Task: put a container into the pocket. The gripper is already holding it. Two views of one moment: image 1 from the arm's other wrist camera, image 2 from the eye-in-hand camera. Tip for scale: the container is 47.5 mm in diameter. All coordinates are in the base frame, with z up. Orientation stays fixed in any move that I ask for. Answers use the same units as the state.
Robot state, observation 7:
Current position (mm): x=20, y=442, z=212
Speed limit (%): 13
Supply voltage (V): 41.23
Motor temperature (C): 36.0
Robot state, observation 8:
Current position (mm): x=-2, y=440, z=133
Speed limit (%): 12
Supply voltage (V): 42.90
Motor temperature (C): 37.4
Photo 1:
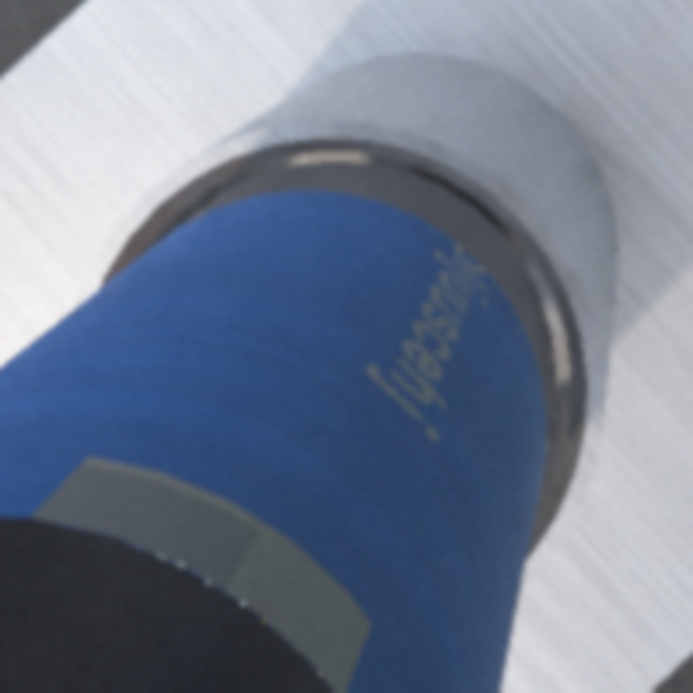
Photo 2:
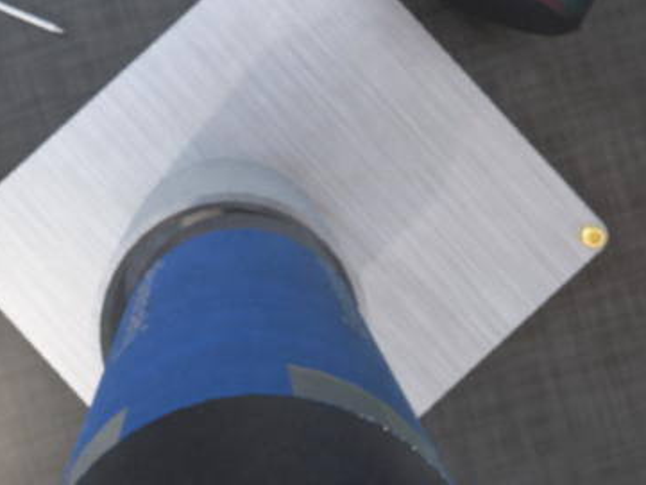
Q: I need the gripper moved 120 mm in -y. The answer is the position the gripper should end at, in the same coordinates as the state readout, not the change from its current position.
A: x=-2, y=320, z=133
